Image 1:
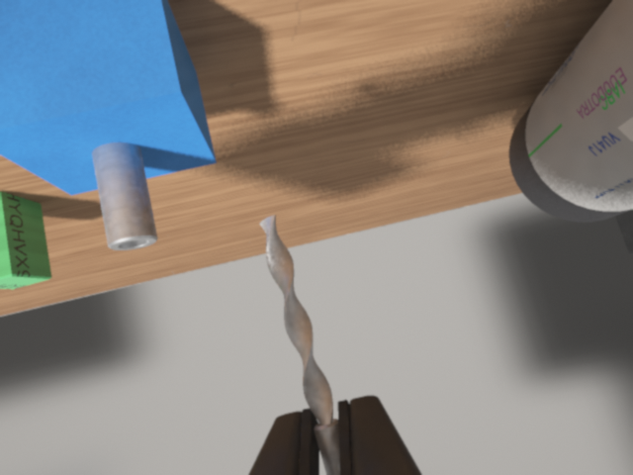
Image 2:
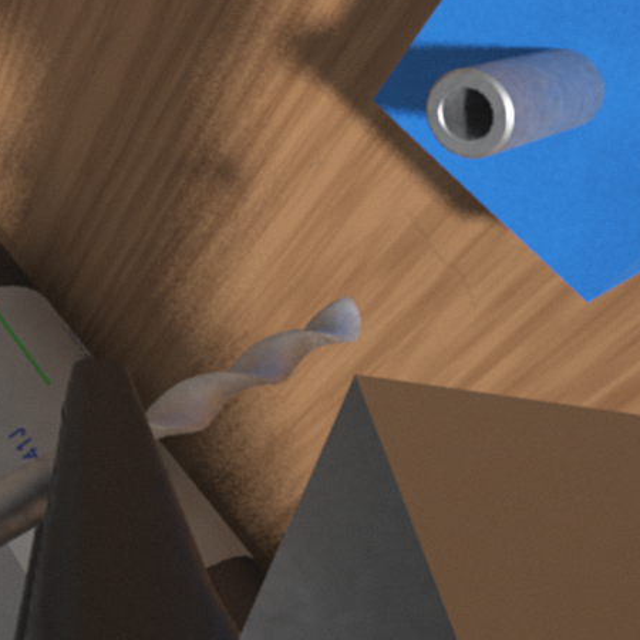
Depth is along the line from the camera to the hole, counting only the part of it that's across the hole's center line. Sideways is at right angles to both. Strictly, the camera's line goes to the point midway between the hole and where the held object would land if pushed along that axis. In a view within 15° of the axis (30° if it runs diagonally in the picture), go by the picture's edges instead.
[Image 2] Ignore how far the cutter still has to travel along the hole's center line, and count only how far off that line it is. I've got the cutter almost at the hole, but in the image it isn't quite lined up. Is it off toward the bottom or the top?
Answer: bottom
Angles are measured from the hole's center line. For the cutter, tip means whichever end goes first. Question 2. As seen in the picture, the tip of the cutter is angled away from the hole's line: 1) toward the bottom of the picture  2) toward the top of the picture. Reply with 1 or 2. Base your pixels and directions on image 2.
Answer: 2
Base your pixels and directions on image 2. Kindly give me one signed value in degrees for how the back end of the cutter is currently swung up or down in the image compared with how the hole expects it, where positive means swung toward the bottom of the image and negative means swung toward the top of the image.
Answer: +3.3°
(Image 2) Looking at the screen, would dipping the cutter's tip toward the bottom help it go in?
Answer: Yes
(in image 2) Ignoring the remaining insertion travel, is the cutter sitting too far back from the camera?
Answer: Yes.
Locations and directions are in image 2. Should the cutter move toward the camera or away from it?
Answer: toward
